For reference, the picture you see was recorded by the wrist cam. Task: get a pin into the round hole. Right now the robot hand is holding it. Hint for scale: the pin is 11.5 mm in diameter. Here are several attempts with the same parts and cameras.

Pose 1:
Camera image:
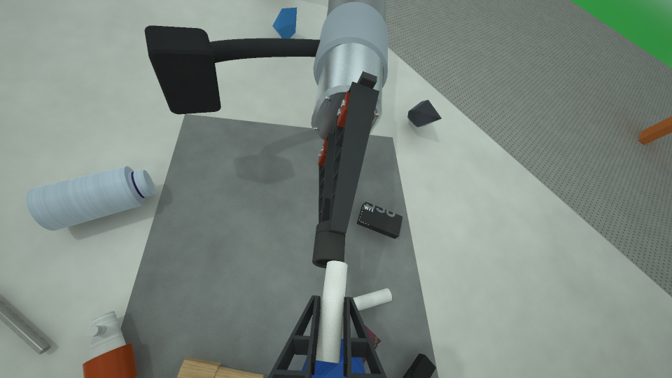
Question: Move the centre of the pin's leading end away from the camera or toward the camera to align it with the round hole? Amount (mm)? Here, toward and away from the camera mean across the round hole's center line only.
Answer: 5 mm away
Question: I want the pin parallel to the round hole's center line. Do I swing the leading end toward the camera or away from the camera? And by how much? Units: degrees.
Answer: 0.1 degrees toward
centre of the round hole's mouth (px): (328, 263)

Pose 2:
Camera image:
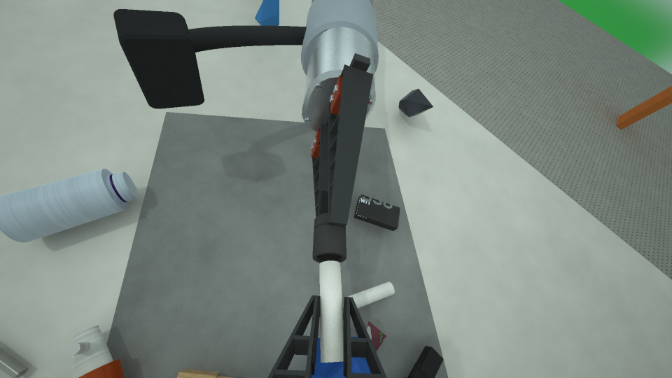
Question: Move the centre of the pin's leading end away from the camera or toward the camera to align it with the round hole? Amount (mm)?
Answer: 5 mm toward
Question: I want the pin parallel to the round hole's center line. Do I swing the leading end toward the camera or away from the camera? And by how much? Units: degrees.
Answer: 0.1 degrees away
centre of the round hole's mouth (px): (329, 258)

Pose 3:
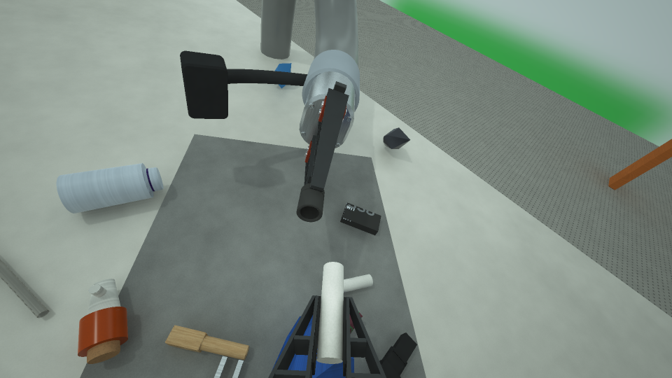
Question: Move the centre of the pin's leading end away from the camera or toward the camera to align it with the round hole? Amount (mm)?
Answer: 4 mm away
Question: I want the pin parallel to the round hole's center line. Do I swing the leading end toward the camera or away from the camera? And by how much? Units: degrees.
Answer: 2.1 degrees away
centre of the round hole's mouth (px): (309, 213)

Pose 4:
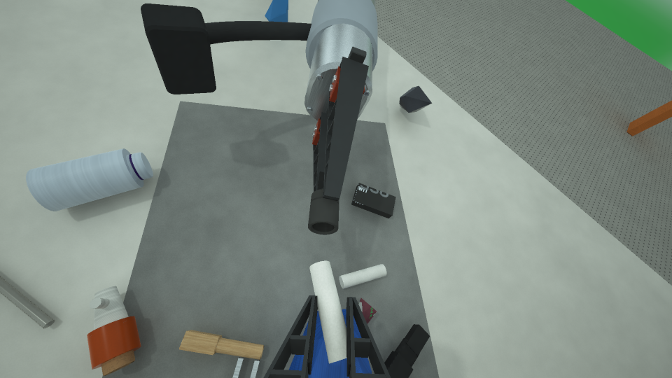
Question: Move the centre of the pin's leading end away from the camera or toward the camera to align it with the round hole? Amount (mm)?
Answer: 0 mm
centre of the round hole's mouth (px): (323, 228)

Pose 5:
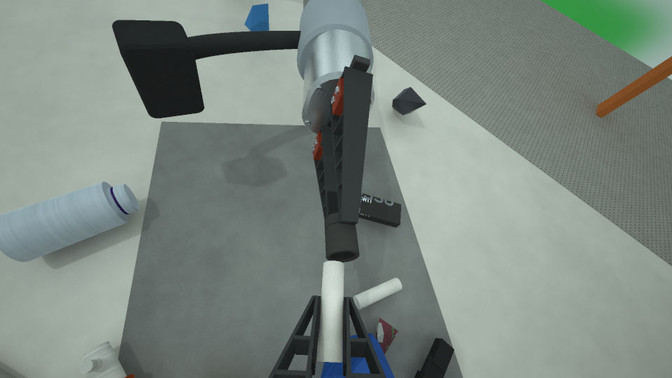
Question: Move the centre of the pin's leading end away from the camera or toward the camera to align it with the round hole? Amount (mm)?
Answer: 4 mm toward
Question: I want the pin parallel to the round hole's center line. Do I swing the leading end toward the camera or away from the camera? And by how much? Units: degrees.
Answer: 0.1 degrees away
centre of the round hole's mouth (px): (342, 257)
